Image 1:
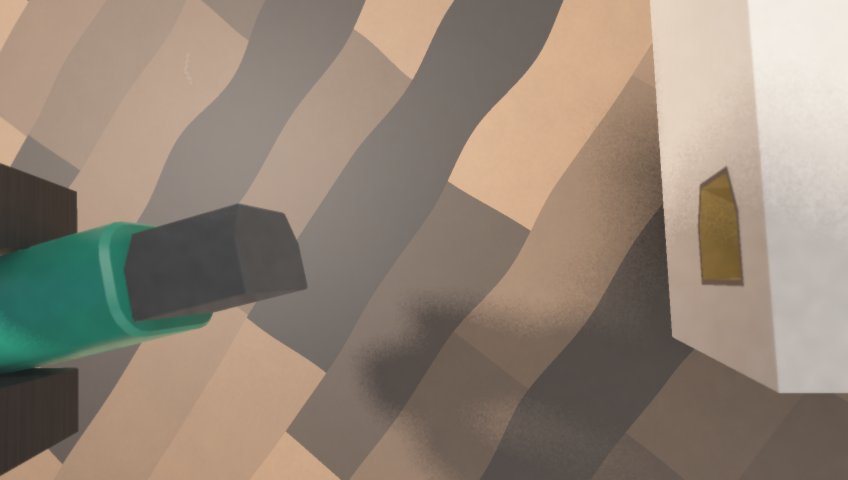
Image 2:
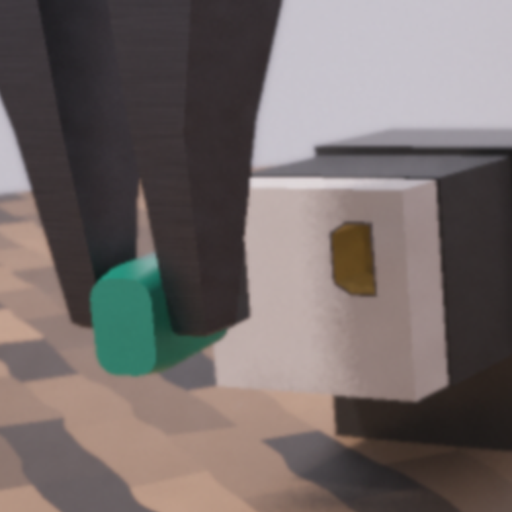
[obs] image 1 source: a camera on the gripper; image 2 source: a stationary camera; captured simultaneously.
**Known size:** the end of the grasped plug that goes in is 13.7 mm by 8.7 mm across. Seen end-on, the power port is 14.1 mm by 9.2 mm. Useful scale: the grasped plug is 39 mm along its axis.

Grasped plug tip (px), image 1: [273, 248]
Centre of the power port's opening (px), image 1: [716, 230]
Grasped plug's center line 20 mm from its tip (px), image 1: [107, 293]
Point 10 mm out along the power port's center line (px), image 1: [604, 236]
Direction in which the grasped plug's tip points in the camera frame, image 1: [0.95, -0.24, -0.20]
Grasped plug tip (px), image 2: [226, 279]
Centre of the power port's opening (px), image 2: [352, 258]
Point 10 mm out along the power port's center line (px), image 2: [326, 268]
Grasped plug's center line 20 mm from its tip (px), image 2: [177, 302]
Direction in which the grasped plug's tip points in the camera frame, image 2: [0.26, -0.23, 0.94]
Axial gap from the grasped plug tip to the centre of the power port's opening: 43 mm
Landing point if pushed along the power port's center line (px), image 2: [350, 238]
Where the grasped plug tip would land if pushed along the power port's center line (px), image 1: [727, 224]
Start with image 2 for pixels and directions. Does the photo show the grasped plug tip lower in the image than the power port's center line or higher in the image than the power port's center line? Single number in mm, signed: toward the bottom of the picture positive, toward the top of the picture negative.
-4
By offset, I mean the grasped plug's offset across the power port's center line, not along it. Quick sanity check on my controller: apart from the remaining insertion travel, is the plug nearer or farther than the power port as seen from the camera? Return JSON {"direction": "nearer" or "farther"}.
{"direction": "nearer"}
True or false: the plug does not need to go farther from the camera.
False
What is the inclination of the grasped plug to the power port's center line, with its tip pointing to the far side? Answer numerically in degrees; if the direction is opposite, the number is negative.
11
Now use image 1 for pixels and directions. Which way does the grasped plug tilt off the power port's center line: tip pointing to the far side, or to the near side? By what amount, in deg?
1° to the far side
